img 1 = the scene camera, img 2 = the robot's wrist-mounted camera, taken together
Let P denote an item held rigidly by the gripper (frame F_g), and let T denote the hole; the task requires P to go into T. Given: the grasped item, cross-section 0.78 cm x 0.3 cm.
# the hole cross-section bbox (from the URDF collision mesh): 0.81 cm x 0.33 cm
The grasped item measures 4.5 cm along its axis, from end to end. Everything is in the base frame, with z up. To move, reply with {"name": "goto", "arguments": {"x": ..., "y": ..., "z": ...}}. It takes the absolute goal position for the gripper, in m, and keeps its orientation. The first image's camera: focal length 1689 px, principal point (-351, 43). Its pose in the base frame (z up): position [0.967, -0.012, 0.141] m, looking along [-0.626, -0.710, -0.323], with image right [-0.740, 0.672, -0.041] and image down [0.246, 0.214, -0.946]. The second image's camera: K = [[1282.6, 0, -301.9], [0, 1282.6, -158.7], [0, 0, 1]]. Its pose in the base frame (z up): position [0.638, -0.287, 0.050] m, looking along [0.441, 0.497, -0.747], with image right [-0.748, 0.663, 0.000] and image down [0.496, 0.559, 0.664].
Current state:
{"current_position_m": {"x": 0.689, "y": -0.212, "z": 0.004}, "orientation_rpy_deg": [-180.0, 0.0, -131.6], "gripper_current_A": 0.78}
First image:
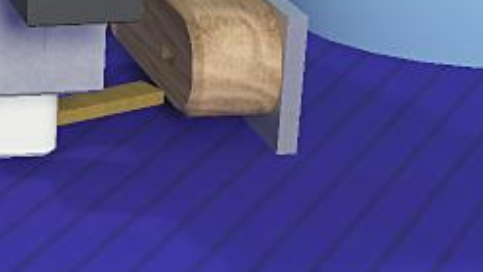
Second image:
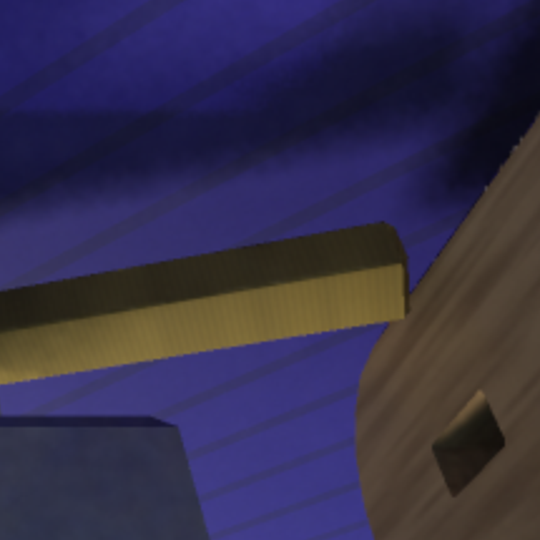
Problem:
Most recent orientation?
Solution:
[-180.0, 0.0, -131.6]
